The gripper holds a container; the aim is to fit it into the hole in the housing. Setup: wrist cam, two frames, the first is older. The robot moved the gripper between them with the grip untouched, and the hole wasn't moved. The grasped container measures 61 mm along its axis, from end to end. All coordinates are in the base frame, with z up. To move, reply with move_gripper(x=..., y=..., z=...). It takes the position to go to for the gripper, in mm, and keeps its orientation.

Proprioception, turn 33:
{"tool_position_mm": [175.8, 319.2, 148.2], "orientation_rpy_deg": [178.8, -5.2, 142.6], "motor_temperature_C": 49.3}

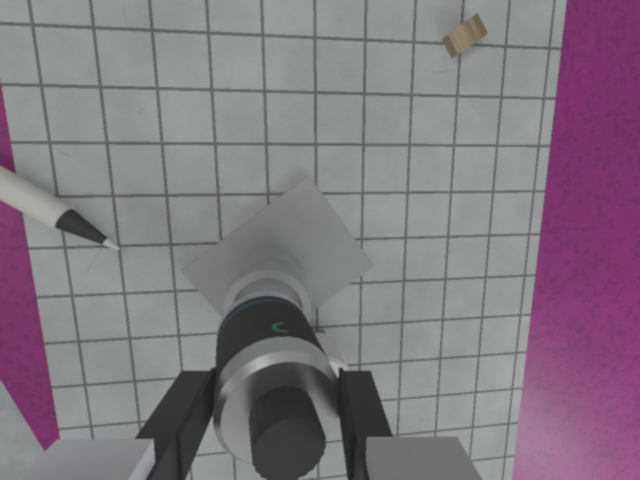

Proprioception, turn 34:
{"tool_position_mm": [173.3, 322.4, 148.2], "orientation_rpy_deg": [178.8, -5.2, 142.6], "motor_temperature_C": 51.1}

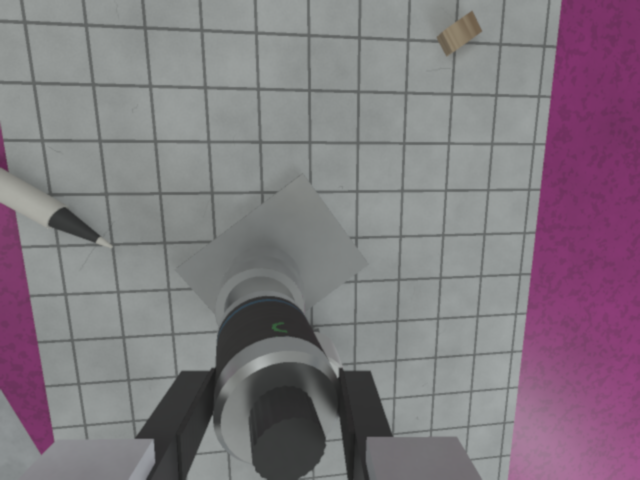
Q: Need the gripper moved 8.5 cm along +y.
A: move_gripper(x=173.3, y=407.4, z=148.2)

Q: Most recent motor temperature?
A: 51.1 C
